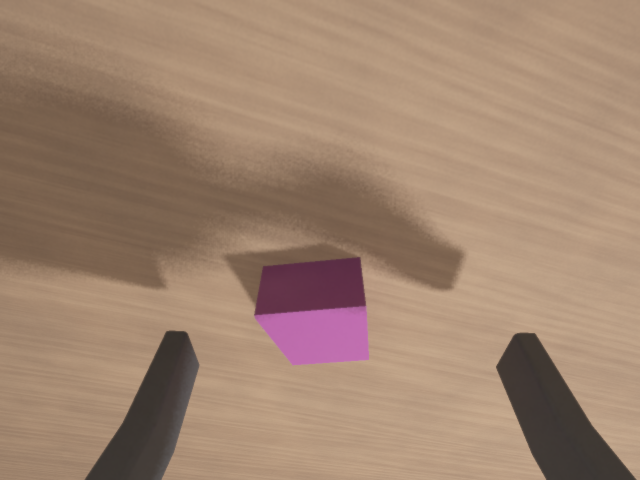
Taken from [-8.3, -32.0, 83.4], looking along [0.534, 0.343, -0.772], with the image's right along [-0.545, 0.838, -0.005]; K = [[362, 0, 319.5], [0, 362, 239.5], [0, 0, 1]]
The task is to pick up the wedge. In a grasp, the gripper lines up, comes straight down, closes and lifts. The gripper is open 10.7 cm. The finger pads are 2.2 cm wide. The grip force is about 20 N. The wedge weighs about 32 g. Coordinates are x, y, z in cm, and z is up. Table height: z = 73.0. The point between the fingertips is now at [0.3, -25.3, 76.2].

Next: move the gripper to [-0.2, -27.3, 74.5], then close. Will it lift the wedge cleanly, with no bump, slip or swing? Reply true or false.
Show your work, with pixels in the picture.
Open fingertips: [158, 284] and [459, 286]
Their height above the table: 1.5 cm
Way in: clear.
The fingers overlap it by 1.0 cm from their tips.
Width at the pads: 3.8 cm
Once gripped, the pads press on it about 5° from head-on.
Weight: about 32 g
Center of mass: [319, 318], 2.2 cm horizontally from the middle of where it's gripped
The pads can hold that.
Answer: true

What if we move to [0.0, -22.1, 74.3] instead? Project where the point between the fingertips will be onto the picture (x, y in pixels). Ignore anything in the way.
[412, 331]

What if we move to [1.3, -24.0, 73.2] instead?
[355, 312]

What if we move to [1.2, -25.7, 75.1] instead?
[323, 333]

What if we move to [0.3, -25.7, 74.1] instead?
[336, 299]
